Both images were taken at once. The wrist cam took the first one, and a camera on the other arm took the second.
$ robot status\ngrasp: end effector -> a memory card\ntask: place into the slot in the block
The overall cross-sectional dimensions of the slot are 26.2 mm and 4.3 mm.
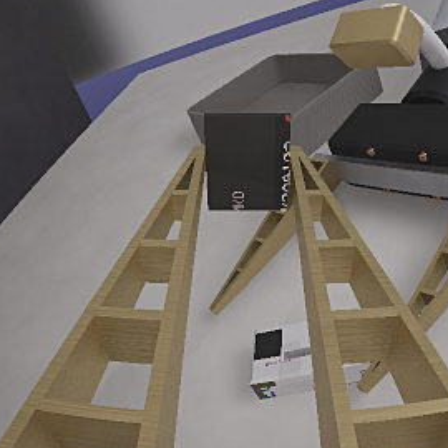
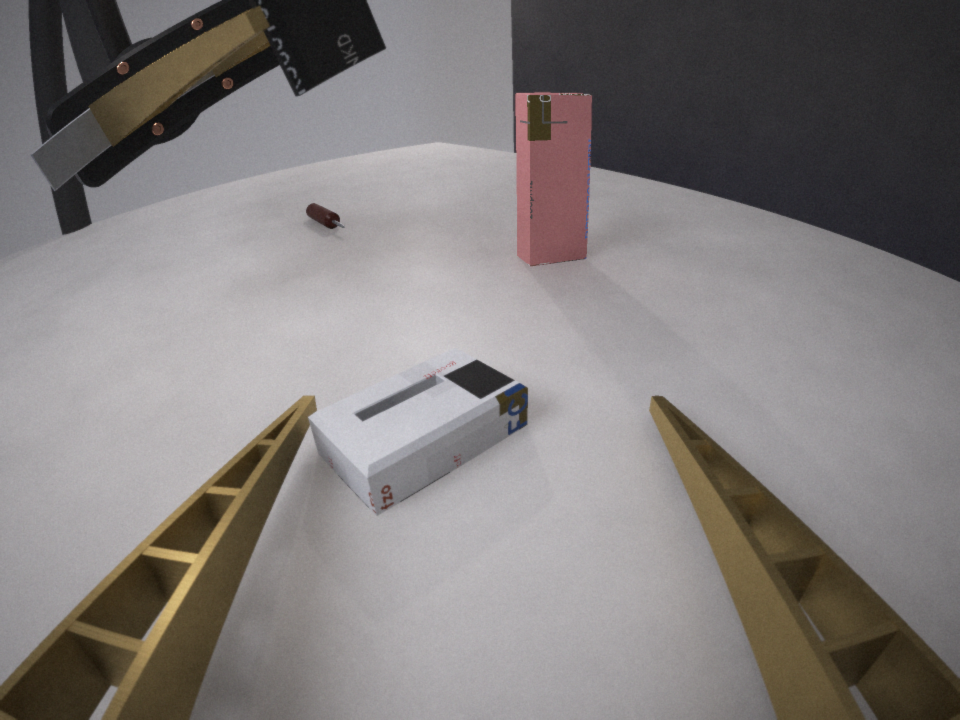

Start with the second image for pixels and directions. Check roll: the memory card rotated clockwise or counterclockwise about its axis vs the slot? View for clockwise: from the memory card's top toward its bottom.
Counterclockwise
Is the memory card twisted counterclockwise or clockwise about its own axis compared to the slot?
Counterclockwise
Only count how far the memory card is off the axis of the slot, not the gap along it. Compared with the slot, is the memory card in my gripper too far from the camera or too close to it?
It's too far from the camera.
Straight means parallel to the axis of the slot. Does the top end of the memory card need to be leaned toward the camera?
No
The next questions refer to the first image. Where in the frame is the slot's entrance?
(313, 349)
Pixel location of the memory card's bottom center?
(247, 209)
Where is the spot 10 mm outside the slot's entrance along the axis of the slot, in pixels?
(306, 335)
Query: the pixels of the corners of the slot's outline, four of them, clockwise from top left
(283, 351), (343, 339), (344, 346), (283, 359)
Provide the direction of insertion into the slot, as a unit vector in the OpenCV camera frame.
[0.35, 0.86, 0.37]
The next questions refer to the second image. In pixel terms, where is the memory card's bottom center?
(342, 70)
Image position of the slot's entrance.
(401, 396)
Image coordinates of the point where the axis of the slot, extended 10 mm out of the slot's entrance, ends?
(396, 363)
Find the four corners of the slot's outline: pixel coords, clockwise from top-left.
(354, 413), (435, 373), (445, 379), (362, 420)
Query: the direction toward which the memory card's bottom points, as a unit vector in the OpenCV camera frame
[0.29, 0.66, 0.69]
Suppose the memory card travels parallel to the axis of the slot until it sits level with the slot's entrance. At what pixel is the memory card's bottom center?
(381, 389)
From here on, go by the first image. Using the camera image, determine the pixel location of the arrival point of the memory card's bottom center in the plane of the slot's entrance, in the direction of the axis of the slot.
(318, 360)
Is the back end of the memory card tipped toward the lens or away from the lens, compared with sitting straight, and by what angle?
Toward the lens, 6.9°
